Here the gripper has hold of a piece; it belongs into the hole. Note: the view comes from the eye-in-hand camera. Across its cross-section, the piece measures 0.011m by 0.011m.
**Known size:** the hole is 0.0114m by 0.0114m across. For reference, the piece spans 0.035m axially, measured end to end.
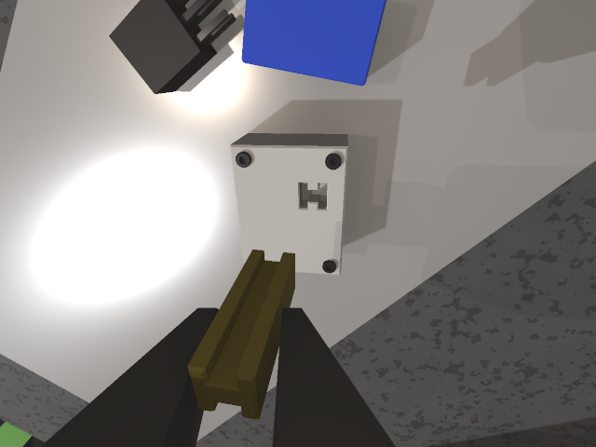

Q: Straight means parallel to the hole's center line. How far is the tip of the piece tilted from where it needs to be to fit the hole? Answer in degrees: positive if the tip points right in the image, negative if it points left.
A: +2°

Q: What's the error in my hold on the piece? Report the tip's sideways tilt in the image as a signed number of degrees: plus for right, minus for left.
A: 2°

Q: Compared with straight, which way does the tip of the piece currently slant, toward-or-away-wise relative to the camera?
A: Toward the camera

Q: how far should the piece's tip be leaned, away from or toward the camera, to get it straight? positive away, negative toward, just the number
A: +2°

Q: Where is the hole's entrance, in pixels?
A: (313, 196)

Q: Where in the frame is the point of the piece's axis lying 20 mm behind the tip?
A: (251, 325)

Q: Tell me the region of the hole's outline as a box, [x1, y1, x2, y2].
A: [299, 183, 327, 209]

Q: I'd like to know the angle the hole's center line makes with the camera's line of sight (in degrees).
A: 22

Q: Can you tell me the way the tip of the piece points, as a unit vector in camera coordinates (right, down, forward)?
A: [0.17, -0.46, 0.87]

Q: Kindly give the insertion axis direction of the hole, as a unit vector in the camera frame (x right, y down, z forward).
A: [0.13, -0.45, 0.88]

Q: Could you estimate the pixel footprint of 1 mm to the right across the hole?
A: 2.4

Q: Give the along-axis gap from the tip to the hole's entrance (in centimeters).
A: 5.2

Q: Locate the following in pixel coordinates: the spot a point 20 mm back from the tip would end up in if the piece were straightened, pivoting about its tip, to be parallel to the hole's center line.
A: (255, 324)

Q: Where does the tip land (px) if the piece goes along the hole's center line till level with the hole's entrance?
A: (300, 195)
